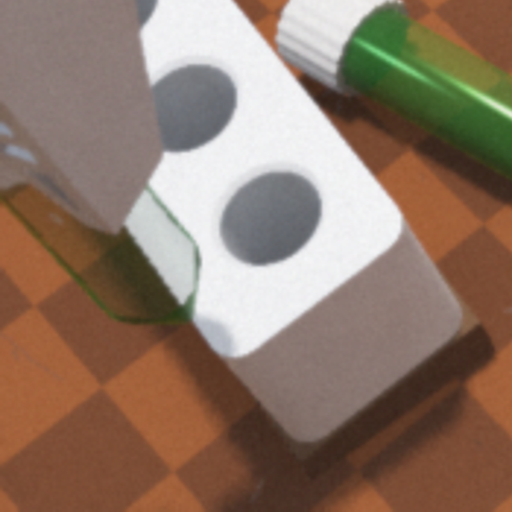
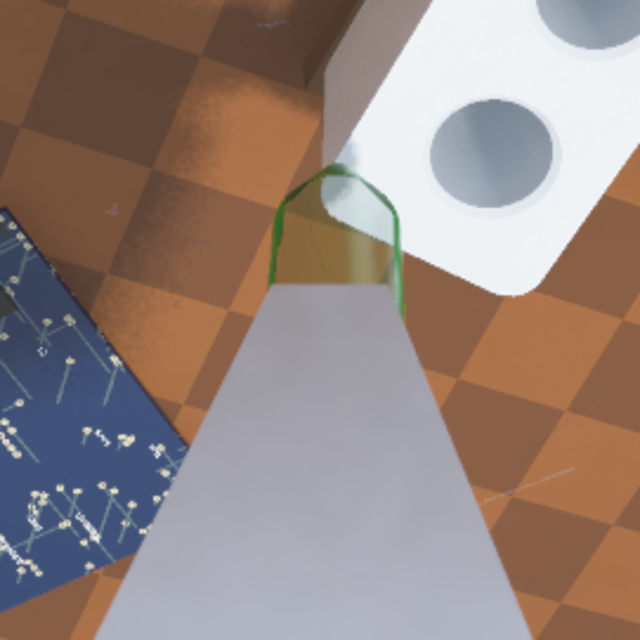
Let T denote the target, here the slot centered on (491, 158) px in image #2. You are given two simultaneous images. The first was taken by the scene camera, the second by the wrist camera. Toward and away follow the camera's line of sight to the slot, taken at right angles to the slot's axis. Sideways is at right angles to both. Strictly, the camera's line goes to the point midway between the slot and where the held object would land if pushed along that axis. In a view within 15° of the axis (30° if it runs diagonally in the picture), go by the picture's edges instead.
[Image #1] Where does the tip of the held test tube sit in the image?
(183, 312)

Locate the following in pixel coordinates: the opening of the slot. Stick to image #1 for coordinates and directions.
(268, 214)

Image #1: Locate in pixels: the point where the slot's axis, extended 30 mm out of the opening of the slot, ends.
(195, 117)

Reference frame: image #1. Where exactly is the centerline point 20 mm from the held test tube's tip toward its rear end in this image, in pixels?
(129, 251)

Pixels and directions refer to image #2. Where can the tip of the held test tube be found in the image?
(337, 175)

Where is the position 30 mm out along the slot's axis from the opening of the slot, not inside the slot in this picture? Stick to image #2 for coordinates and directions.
(509, 290)

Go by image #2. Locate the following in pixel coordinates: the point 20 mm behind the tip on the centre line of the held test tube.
(336, 263)

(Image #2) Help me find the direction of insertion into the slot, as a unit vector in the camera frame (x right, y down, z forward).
[0.00, -0.53, 0.85]

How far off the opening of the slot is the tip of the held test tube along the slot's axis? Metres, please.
0.0056 m

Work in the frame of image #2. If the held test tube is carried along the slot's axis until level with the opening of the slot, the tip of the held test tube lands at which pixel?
(338, 153)

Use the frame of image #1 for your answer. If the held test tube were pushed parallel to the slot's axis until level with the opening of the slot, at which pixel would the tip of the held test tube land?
(197, 329)

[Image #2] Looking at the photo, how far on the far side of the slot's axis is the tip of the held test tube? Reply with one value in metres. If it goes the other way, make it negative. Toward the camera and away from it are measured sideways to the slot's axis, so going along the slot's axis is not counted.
-0.0020

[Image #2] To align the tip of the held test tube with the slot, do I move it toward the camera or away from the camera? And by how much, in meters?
away, 0.0020 m
